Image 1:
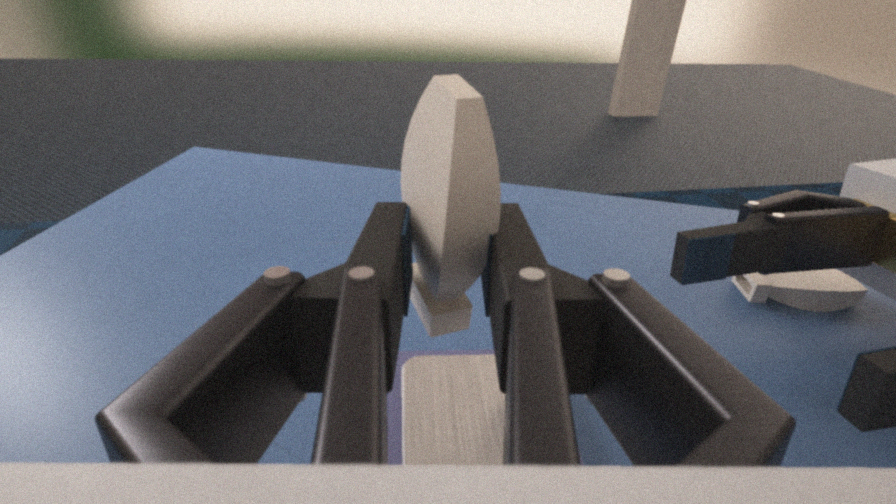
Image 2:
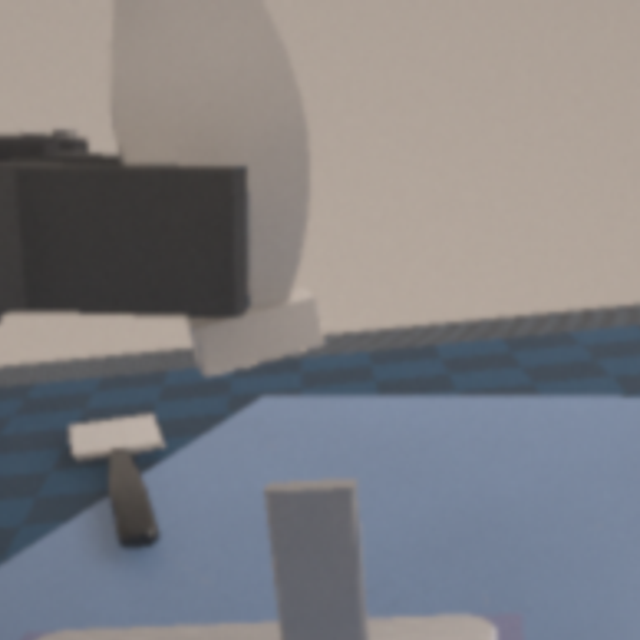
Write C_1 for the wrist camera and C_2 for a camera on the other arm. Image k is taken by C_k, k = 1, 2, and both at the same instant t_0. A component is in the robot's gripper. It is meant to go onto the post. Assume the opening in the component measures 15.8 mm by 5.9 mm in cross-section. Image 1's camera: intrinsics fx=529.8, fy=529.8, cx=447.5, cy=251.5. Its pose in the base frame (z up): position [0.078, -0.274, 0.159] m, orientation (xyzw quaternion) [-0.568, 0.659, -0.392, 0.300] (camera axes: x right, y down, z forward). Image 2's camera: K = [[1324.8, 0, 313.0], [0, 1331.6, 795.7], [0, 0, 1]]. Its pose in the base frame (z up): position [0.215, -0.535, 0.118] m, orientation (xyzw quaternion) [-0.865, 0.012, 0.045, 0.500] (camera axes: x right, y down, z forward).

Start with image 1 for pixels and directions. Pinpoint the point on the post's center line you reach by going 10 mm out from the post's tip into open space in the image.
(536, 292)
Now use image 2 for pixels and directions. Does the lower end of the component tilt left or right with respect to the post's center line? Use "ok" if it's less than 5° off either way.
right
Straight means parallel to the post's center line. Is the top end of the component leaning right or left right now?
Left
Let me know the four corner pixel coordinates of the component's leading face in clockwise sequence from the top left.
(197, 365), (313, 334), (326, 345), (205, 378)
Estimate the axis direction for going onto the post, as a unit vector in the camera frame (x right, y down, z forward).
[0.09, 0.86, 0.50]
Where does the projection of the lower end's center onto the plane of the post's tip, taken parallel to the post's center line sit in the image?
(268, 434)
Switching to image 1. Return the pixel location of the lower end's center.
(435, 306)
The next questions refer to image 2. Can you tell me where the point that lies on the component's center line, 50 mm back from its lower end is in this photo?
(186, 32)
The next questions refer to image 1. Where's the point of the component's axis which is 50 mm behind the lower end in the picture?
(451, 143)
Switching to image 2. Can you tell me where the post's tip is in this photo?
(310, 484)
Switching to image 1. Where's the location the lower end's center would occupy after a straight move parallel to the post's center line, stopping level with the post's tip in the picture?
(433, 344)
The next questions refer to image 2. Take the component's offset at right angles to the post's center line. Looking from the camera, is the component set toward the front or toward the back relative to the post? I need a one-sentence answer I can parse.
It is set toward the back.
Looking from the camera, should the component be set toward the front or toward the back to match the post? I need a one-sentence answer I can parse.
It should be set toward the front.
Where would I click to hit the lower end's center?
(260, 356)
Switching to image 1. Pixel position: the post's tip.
(532, 318)
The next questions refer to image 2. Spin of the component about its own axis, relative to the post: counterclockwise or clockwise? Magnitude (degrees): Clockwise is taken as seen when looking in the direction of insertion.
counterclockwise, 18°
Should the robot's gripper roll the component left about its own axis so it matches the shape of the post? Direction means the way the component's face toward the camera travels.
yes
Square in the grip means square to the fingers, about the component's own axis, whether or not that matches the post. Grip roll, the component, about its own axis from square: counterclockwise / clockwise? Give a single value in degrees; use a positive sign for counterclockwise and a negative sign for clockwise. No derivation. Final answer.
22
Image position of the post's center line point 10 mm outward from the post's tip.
(304, 421)
